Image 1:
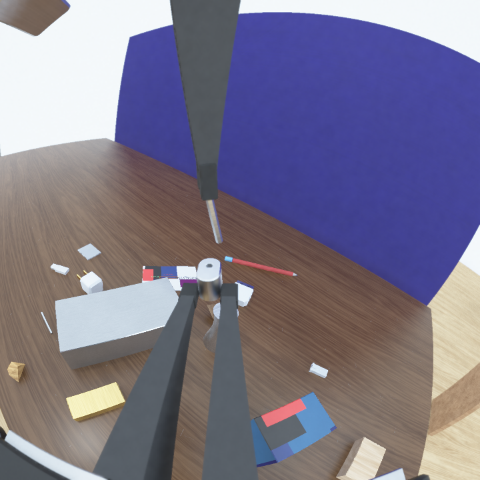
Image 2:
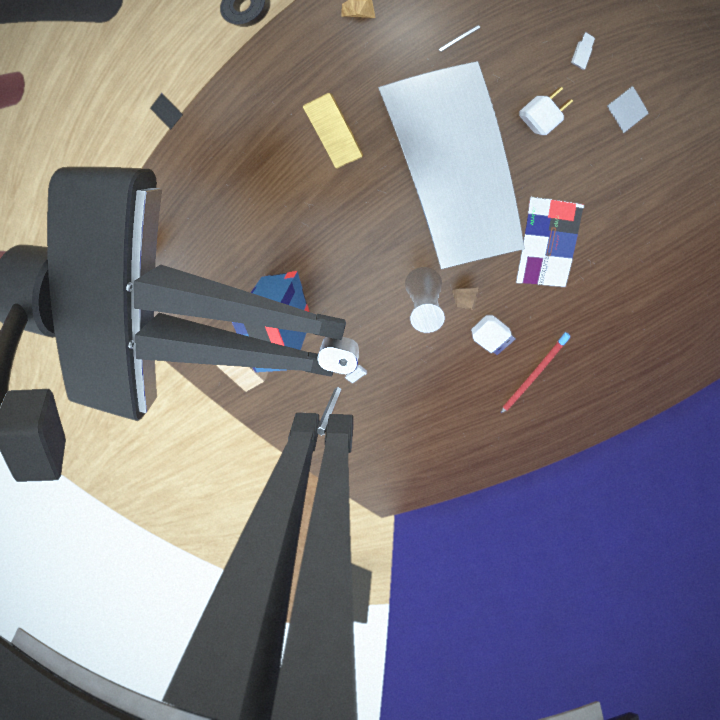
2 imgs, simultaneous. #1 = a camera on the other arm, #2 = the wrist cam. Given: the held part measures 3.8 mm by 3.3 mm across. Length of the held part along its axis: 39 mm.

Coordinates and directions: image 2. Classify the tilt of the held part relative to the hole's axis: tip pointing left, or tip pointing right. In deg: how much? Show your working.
Tip at (338, 390)
30 mm back along its center line: (325, 420)
If it were straight, that would be at (331, 430)
The difference has a component of 7.6 px left
At about 2.49 px/mm, that's 7.6 / 2.49 = 3.1 mm
Its tail end leans asin(3.1 / 30) = 6° that way, so its tip points right
=> right, 6 degrees
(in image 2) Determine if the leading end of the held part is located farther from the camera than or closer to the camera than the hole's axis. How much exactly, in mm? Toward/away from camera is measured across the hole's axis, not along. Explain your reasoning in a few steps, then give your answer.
Image 2: tip at (338, 390), hole at (343, 363)
Image 1: tip at (219, 241), hole at (209, 265)
Let g be the gap along the axis, d the offset away from image 2's camera, and s the offset to the right in image 2
s ≈ -0.3 mm
In image 2 it looks 13.3 mm out along the axis: 0.48 g + 0.88 d = 13.3
In image 1 it looks 11.9 mm out along the axis: 0.79 g - 0.04 d + 0.61 s = 11.9
Solving: g = 15.6 mm, d = 6.6 mm
=> farther, 6.6 mm
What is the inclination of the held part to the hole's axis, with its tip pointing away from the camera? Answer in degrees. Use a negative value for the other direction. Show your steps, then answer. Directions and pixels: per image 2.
Tip at (338, 390)
30 mm back along its center line: (325, 420)
If it were straight, that would be at (331, 430)
The difference has a component of 8.5 px closer to the camera
At about 1.92 px/mm, that's 8.5 / 1.92 = 4.4 mm
Its tail end leans asin(4.4 / 30) = 8° that way, so its tip points farther from the camera
=> 8
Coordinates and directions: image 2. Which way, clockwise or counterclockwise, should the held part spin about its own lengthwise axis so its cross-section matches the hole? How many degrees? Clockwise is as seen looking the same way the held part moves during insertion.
Can't tell exactly from this view: somewhere between 41 degrees clockwise and 5 degrees clockwise. A closer look or another angle would help.
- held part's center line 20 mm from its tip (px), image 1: (211, 209)
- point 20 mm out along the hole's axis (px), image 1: (206, 234)
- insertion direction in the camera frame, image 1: [0.00, 0.85, 0.52]
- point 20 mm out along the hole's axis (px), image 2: (339, 384)
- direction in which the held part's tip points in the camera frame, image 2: [0.11, -0.32, 0.94]
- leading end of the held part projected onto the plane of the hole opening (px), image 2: (340, 374)
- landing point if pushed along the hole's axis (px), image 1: (220, 264)
